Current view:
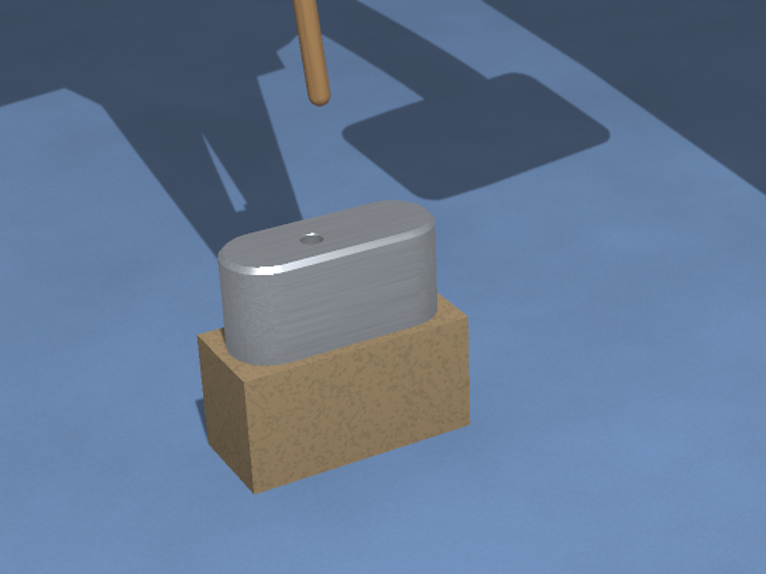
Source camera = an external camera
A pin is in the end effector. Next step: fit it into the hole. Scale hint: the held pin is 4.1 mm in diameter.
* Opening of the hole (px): (311, 239)
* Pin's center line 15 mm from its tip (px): (307, 23)
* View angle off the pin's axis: 72°
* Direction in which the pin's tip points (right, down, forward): [0.10, 0.88, 0.47]
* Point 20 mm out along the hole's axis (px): (305, 139)
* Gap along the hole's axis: 26.6 mm
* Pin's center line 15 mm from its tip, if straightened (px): (316, 25)
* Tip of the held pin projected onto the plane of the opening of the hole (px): (328, 239)
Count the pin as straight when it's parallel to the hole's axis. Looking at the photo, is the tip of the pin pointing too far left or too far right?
It's pointing too far right.
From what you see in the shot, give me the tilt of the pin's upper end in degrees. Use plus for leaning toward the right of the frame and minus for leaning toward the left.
-5°
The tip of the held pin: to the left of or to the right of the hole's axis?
Right
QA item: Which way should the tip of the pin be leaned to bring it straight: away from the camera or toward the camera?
The tip should be leaned 4° away from the camera.
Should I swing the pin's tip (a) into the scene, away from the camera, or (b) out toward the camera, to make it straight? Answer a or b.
a
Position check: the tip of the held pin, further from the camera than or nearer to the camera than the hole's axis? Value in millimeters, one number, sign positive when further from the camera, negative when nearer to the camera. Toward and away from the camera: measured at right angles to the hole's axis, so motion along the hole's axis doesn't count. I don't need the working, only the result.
-0.5
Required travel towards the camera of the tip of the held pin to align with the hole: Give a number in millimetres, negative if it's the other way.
-0.5
